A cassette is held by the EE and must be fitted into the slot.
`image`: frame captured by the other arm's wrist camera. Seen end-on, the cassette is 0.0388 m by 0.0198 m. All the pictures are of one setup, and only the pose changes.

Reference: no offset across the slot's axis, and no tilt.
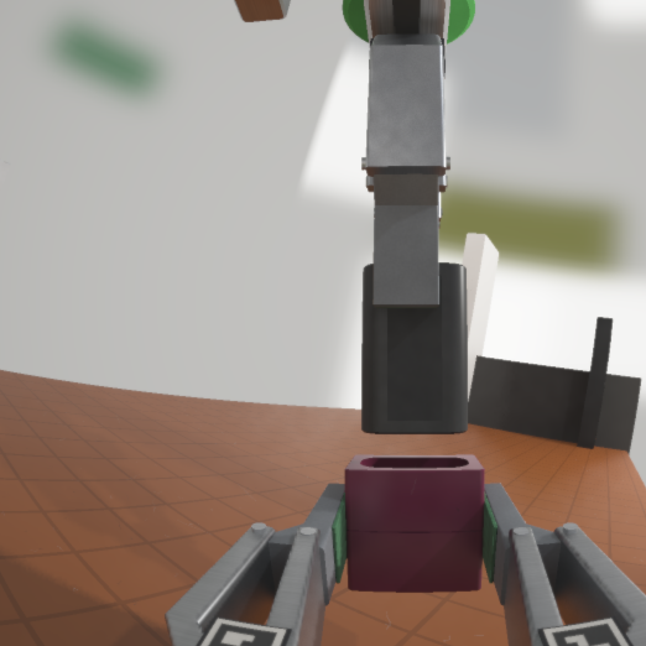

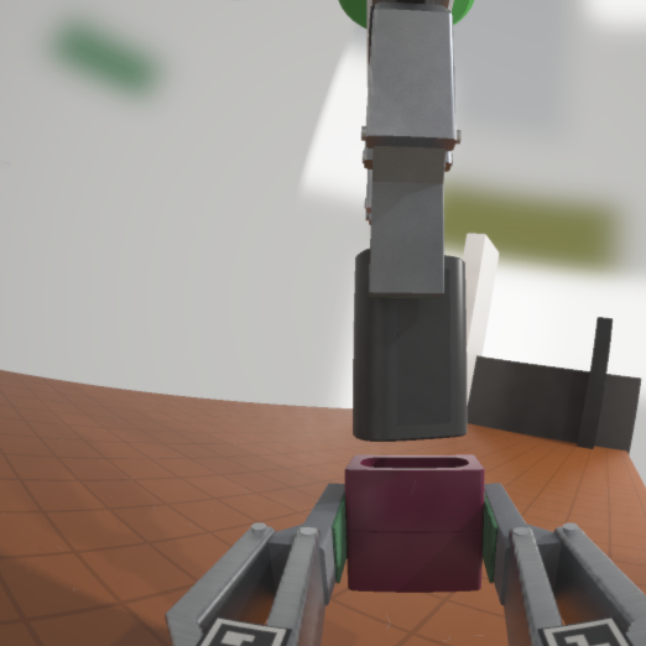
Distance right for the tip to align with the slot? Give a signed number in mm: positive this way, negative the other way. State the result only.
+1.2

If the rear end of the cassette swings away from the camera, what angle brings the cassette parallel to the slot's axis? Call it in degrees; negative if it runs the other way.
-1
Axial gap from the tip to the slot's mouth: 12.0 mm

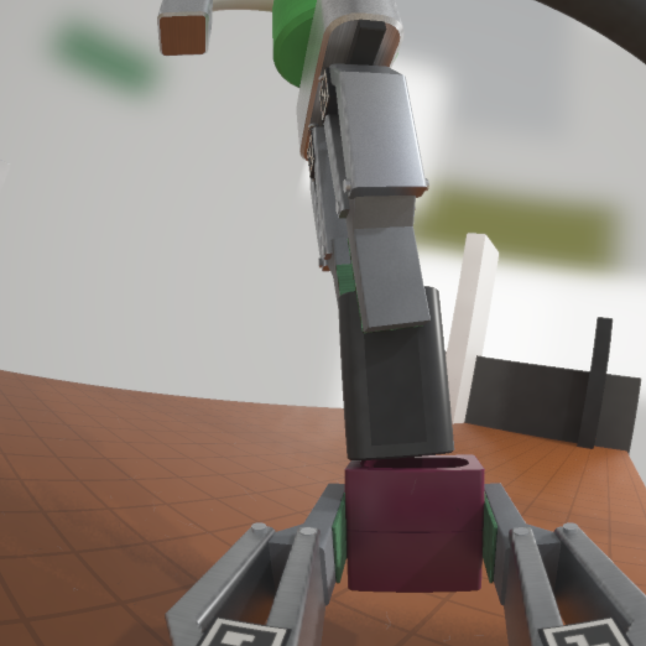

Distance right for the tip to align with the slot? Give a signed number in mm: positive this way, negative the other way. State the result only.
+5.0

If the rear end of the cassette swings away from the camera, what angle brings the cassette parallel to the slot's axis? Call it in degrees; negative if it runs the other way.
-7
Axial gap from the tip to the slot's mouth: 2.8 mm

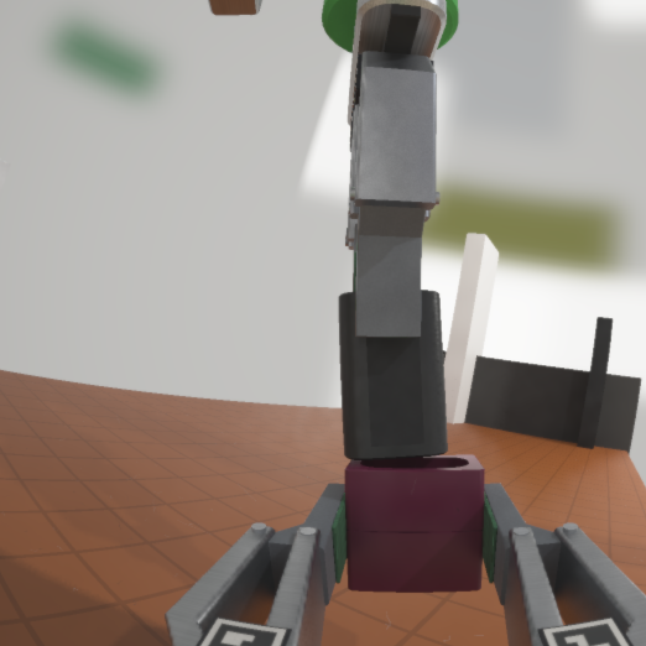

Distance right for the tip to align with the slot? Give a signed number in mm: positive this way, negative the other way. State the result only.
+6.9

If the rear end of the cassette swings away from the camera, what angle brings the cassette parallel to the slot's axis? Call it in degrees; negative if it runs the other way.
0
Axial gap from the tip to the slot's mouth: 2.3 mm

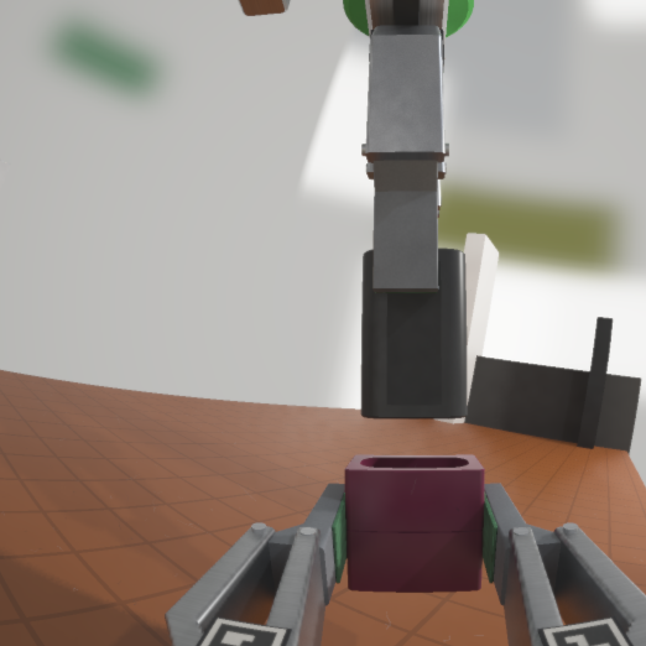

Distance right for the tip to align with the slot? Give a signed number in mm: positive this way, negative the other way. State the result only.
+0.2

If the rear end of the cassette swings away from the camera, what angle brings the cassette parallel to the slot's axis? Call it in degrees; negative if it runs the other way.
0
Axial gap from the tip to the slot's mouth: 17.2 mm

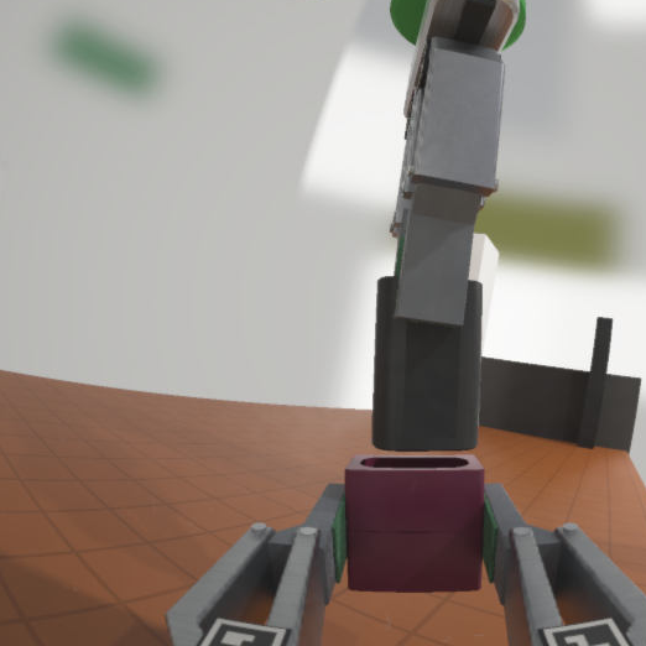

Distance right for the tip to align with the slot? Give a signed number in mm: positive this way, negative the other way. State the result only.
-3.6

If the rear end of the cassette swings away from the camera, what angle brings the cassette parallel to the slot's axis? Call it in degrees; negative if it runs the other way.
+3
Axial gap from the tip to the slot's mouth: 6.3 mm
